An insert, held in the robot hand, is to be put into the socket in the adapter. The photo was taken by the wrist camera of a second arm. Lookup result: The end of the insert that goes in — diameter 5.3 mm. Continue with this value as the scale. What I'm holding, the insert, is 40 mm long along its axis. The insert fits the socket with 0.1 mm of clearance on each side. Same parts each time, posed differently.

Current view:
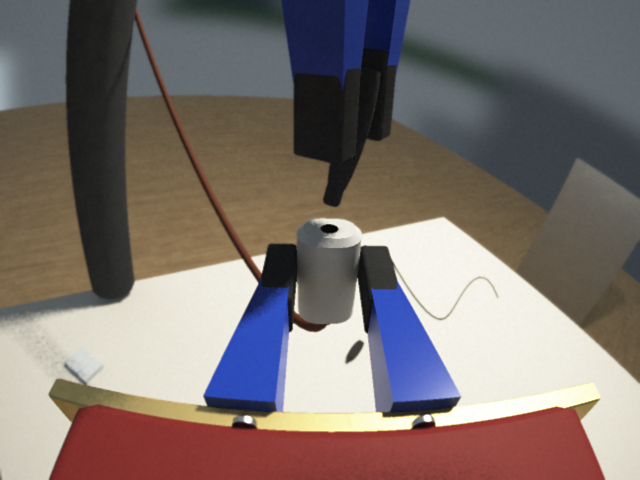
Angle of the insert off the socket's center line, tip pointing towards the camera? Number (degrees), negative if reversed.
+11

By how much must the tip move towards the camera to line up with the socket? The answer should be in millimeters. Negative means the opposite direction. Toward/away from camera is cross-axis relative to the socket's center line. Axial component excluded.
-2.6

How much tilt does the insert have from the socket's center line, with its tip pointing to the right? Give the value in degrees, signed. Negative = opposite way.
-13
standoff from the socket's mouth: 10.2 mm

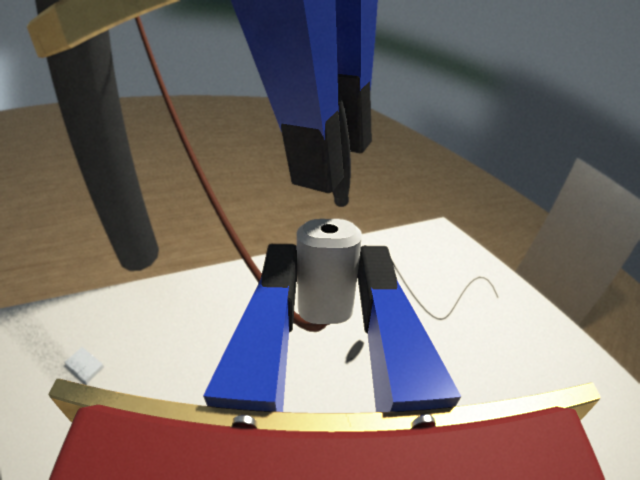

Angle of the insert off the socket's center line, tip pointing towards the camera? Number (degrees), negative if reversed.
-14

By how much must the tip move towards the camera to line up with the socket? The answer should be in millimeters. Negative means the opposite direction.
+17.0

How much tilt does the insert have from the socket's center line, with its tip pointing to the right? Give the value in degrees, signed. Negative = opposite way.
+7
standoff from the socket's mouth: 0.8 mm
